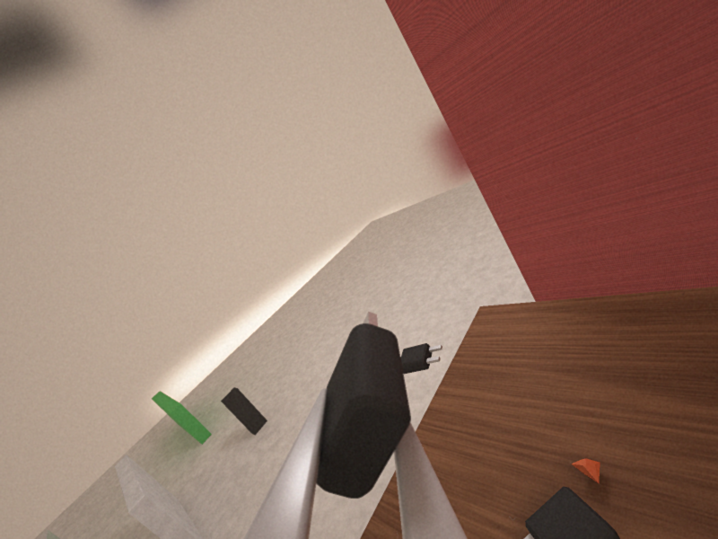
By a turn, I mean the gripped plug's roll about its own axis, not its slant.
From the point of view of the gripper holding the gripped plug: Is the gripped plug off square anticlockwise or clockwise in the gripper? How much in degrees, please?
21° clockwise
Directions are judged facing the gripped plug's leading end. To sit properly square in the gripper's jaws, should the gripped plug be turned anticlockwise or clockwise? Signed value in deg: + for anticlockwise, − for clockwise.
-21
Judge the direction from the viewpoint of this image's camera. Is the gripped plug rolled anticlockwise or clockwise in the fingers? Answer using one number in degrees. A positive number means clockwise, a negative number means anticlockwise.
21
